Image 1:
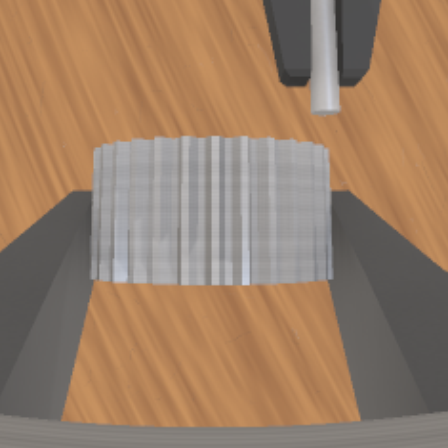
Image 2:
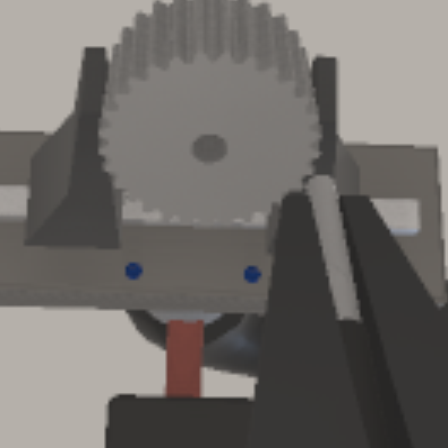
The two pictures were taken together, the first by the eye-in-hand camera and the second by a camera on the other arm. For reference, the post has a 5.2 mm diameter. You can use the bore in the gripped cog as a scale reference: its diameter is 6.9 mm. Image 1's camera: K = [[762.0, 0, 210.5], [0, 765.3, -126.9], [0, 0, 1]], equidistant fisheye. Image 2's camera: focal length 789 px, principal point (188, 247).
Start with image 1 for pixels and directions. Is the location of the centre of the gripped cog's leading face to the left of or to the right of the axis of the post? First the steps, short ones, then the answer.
Leading end at (211, 154), post at (325, 112)
Gap along the axis ≈ 7.1 mm
Pushed straight on, it lands at (211, 116)
Its miss has a component of 114.3 px to the left
Scale that way ≈ 5.57 px/mm
Offset = 114.3 / 5.57 = 20.5 mm
So: Left
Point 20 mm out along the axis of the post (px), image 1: (329, 223)
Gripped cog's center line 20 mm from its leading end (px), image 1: (211, 265)
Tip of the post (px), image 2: (320, 185)
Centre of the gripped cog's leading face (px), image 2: (209, 148)
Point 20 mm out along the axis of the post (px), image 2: (309, 120)
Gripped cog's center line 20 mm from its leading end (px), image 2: (208, 88)
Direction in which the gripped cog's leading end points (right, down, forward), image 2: [-0.01, 0.71, -0.70]
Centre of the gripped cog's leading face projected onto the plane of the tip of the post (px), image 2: (210, 173)
